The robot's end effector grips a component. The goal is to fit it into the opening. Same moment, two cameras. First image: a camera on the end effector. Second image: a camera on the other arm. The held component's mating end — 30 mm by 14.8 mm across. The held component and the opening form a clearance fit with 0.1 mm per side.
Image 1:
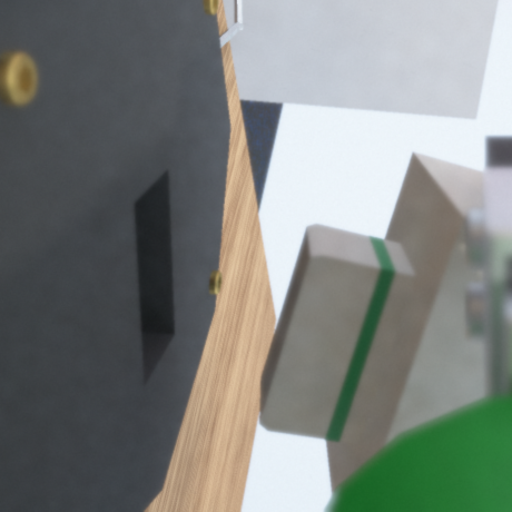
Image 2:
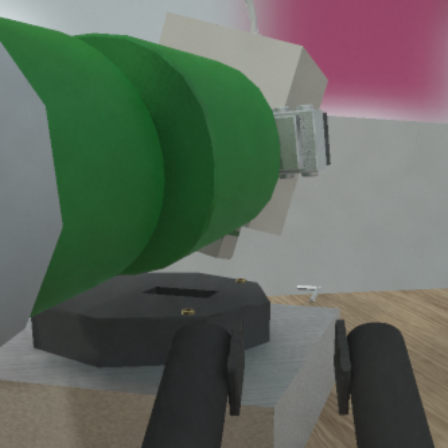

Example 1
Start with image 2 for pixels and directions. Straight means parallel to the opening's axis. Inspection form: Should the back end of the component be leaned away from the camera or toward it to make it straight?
The back end should be leaned 2.9° toward the camera.

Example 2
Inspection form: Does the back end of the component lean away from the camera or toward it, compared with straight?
The back end leans 2.9° away from the camera.

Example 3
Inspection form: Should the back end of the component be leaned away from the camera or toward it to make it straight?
The back end should be leaned 2.9° toward the camera.

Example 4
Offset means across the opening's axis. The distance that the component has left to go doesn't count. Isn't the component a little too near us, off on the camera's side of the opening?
Yes

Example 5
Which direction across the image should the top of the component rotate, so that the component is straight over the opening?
Left

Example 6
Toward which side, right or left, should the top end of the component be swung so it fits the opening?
left

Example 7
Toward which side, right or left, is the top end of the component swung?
right

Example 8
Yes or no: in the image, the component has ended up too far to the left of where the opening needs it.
No

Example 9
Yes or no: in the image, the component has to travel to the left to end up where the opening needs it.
Yes
